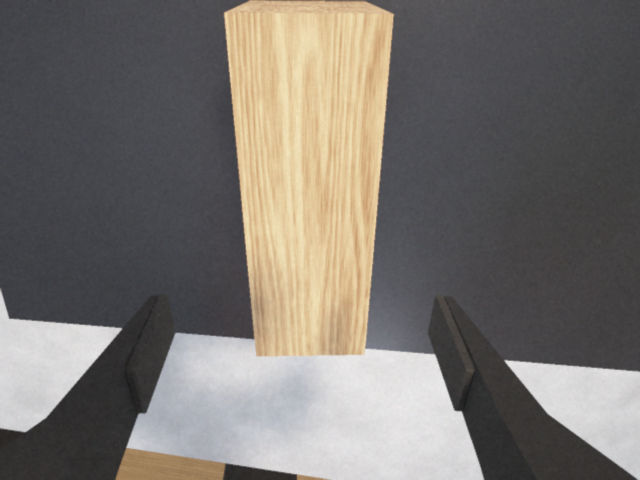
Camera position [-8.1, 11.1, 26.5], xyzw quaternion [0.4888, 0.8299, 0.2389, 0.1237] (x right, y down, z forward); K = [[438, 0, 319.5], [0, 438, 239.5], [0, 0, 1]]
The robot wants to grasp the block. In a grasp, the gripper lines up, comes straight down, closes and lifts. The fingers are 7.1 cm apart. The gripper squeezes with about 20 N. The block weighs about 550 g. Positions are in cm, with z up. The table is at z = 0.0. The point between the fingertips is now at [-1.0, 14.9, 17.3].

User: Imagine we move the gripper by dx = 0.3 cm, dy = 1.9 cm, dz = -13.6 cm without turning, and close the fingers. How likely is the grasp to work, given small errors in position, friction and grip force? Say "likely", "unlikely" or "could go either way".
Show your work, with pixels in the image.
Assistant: Open fingertips: [268, 166] and [396, 168]
Their height above the table: 3.7 cm
Way in: a finger hits the block at [257, 219].
Answer: unlikely
